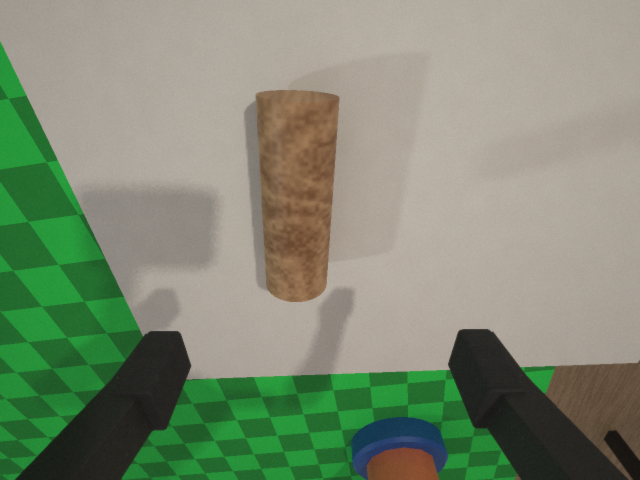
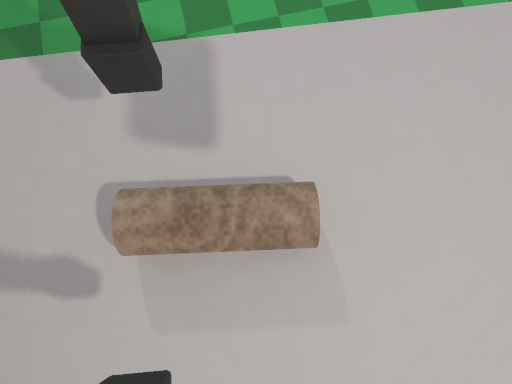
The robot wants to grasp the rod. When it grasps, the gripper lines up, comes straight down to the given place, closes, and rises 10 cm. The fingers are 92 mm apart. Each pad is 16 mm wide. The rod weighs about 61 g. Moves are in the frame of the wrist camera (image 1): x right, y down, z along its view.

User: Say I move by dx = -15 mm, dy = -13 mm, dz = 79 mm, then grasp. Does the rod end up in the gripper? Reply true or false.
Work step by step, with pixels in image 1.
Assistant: Open fingertips: (216, 282) and (372, 281)
Their height above the table: 18 mm
Way in: clear.
The fingers overlap it by 18 mm from their tips.
Width at the pads: 35 mm
Once gripped, the pads press on it about 5° from head-on.
Weight: about 61 g
Center of mass: (297, 203), 49 mm horizontally from the middle of where it's gripped
The pads can hold that.
Answer: true
